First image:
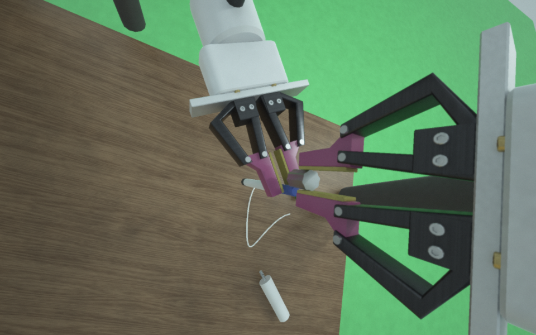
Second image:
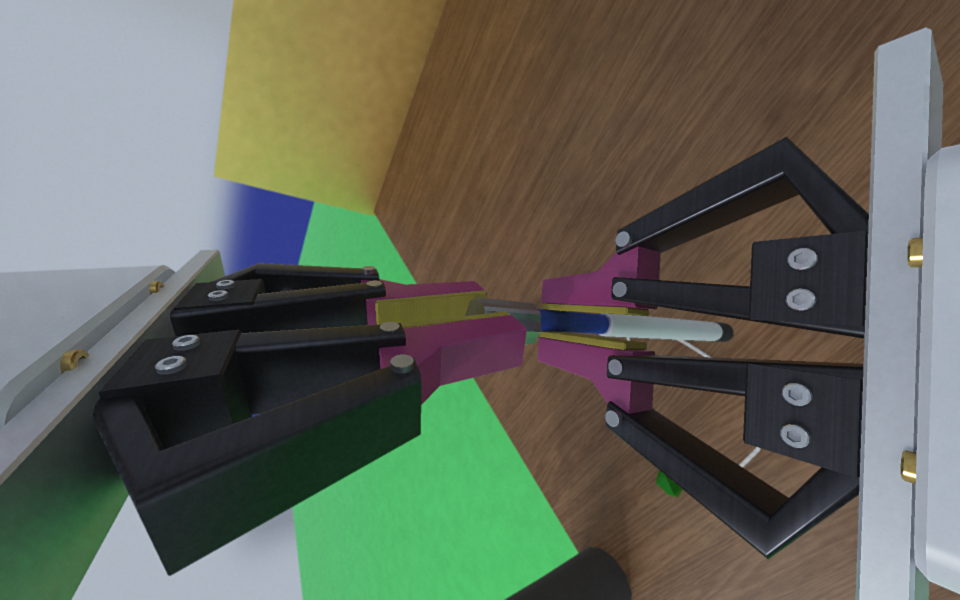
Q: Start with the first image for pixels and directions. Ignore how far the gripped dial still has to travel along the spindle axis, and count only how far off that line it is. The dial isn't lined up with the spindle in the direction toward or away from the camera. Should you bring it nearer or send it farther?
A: Farther
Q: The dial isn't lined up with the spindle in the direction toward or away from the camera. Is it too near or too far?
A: Too near
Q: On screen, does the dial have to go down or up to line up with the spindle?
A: Down
